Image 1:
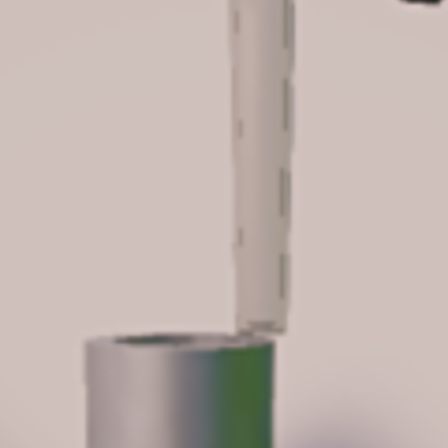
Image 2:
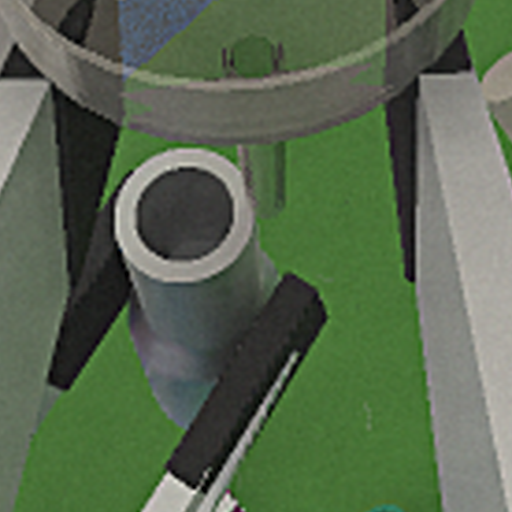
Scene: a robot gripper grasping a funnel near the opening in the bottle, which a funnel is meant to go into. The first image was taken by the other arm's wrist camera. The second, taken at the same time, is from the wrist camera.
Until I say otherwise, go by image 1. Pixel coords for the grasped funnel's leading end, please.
(261, 332)
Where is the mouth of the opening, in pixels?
(180, 340)
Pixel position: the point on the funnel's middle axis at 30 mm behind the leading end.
(262, 31)
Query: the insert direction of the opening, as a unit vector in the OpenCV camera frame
[0.00, 0.98, 0.19]
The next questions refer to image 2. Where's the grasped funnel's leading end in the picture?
(266, 198)
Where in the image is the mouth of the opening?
(184, 213)
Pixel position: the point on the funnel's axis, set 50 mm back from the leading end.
(249, 12)
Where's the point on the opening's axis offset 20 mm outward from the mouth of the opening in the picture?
(170, 151)
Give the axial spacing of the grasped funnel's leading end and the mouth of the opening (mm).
0.2 mm
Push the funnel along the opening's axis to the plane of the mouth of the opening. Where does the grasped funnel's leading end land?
(266, 199)
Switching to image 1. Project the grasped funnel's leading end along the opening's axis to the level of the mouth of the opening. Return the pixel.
(261, 333)
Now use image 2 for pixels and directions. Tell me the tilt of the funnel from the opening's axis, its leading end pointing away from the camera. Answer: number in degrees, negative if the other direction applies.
0
